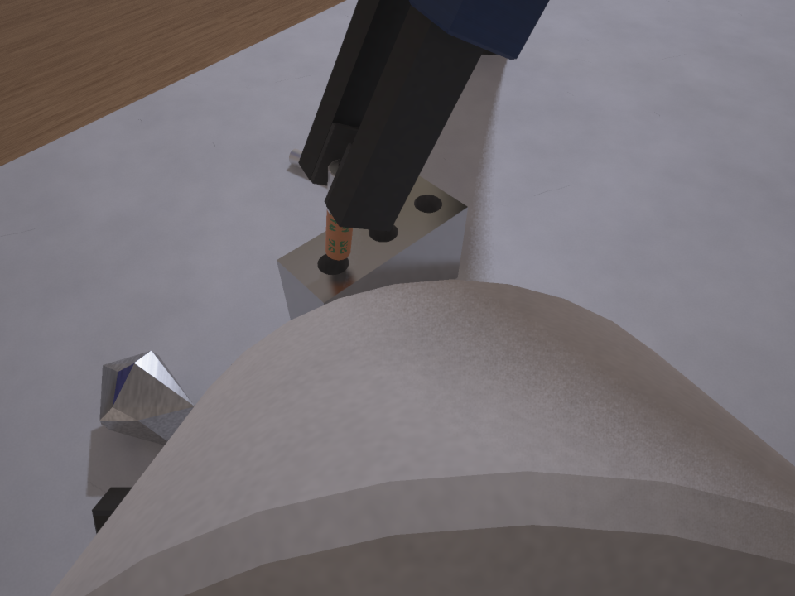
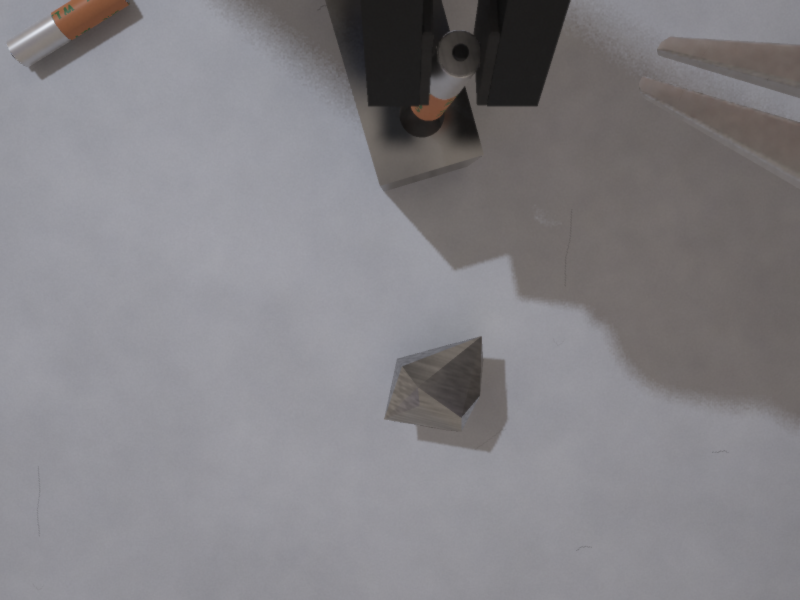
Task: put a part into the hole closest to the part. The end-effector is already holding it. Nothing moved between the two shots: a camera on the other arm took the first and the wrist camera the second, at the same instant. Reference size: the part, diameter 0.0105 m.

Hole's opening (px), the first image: [333, 263]
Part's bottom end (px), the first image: [337, 251]
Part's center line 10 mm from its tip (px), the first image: [339, 234]
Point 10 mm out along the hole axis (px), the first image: [331, 246]
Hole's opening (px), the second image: [421, 114]
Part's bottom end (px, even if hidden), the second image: [428, 102]
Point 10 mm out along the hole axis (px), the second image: [423, 109]
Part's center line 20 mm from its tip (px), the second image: [440, 83]
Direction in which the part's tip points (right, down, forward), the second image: [-0.12, -0.05, 0.99]
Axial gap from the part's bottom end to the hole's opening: 7.8 mm
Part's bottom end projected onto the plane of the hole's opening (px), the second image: [427, 106]
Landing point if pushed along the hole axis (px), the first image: [339, 264]
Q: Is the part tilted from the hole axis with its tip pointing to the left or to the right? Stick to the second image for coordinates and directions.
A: Left
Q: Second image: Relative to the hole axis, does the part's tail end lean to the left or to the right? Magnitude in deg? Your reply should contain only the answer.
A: 7 deg right
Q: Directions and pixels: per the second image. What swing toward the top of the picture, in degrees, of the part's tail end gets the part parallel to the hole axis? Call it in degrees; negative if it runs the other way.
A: -4
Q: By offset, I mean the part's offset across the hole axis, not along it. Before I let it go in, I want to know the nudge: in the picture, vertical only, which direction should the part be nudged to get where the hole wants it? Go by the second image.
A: Down
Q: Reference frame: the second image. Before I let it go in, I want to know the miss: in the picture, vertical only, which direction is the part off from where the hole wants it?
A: Up
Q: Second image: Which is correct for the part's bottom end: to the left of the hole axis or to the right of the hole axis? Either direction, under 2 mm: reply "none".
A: none
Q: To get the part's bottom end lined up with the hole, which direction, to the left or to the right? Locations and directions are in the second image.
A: Left
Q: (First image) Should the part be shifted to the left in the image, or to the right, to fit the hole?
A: It should be shifted to the left.
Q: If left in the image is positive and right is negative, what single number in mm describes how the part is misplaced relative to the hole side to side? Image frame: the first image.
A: -2.5 mm
